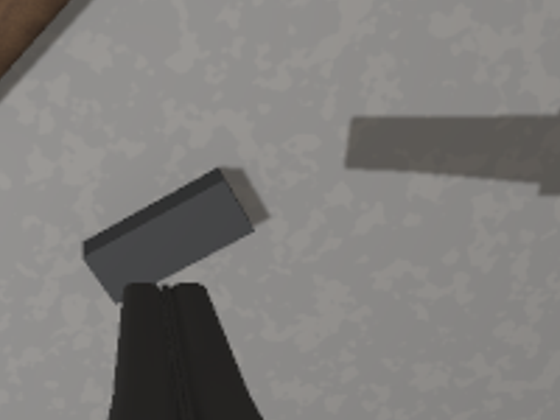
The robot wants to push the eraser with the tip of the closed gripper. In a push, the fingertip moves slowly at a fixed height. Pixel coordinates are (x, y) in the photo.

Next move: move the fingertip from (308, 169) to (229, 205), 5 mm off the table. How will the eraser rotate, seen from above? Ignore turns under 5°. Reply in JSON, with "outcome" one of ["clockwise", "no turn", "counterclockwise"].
{"outcome": "no turn"}
